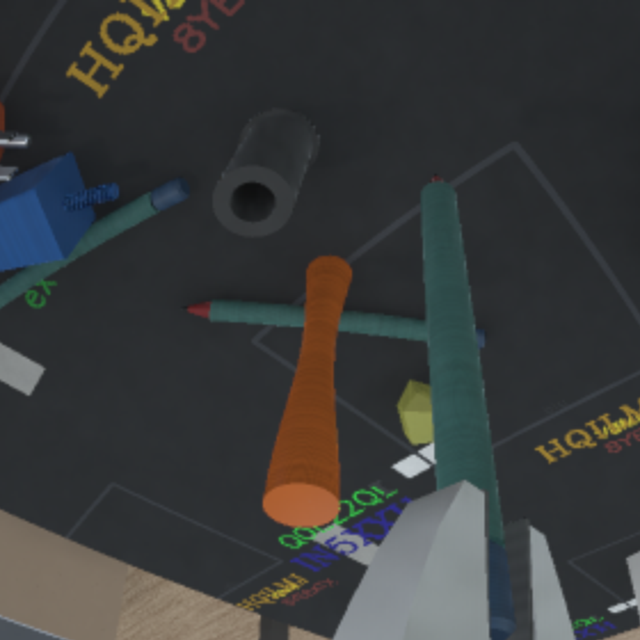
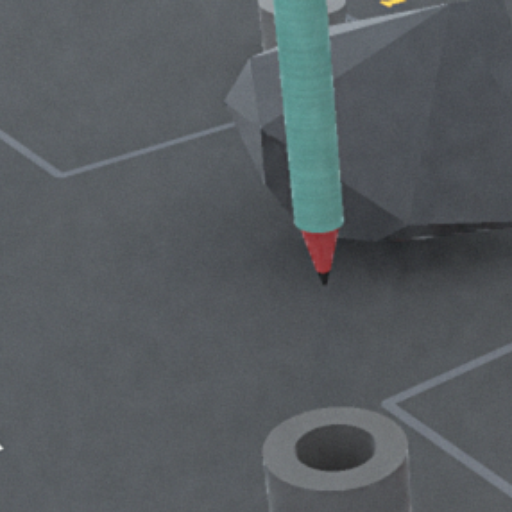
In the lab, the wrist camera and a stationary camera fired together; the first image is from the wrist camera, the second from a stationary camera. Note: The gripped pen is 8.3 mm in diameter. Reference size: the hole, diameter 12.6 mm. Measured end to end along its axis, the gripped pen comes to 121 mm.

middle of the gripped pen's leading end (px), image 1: x=436, y=175
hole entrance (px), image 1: x=252, y=202
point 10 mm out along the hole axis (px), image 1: x=245, y=220
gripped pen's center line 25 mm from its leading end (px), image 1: x=440, y=220
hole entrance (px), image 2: x=335, y=447
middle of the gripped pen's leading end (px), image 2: x=324, y=284
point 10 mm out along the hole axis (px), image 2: x=330, y=393
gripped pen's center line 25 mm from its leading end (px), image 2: x=313, y=154
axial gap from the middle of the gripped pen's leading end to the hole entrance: 1.2 mm
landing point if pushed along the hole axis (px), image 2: x=325, y=290
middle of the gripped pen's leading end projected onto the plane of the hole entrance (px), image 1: x=435, y=173

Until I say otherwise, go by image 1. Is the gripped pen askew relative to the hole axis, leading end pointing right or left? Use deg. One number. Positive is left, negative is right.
0

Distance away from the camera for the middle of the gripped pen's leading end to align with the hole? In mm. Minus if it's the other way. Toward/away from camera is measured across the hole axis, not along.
16.4

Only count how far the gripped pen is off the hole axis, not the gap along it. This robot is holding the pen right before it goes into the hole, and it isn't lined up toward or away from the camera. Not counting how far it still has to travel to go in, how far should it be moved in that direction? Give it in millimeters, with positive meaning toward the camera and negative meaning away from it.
-16.4 mm

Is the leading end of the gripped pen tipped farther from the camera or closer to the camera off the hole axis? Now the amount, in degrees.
0°

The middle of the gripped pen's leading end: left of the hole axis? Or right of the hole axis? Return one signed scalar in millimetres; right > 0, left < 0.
45.7

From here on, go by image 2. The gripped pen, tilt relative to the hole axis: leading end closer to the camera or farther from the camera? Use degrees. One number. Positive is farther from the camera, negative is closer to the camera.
0
